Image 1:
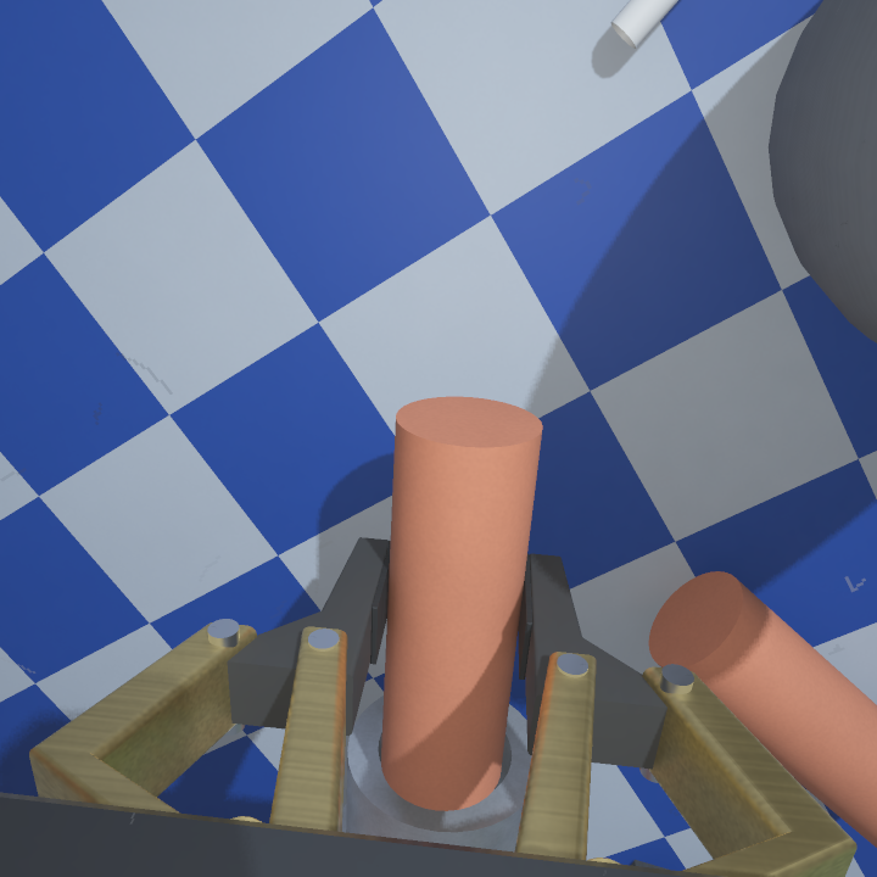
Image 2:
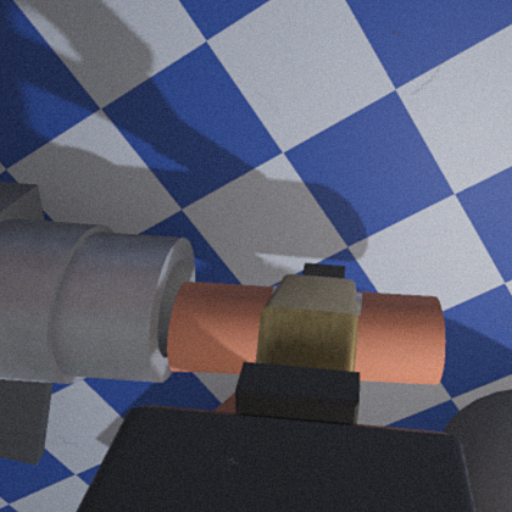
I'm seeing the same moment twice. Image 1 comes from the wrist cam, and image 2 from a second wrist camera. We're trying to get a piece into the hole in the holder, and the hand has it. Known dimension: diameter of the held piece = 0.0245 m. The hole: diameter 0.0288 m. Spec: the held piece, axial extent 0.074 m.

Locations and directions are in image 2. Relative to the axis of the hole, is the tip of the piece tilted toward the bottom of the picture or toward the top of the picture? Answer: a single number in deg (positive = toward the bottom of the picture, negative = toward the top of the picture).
+1

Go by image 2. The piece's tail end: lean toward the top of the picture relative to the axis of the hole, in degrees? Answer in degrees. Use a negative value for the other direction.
+1

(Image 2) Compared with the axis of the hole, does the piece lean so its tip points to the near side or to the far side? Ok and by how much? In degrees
Near side, 1°

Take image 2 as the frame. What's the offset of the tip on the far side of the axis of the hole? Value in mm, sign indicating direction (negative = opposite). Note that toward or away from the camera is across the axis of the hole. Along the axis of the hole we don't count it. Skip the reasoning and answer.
-6.2

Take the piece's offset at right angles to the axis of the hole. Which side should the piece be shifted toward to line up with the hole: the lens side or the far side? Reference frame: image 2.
the far side
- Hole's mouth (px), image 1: (445, 748)
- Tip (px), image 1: (441, 761)
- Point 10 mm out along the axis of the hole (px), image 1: (448, 712)
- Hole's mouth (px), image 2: (175, 307)
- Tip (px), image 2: (180, 325)
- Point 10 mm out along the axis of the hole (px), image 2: (208, 309)
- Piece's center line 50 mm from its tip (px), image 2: (353, 334)
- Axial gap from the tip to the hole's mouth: 4.3 mm
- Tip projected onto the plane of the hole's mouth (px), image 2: (166, 324)
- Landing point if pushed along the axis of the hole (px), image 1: (440, 776)

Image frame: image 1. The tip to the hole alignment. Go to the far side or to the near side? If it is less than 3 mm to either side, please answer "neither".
Far side

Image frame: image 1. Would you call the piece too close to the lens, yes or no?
Yes

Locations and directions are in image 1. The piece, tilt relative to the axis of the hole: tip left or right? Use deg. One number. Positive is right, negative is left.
0
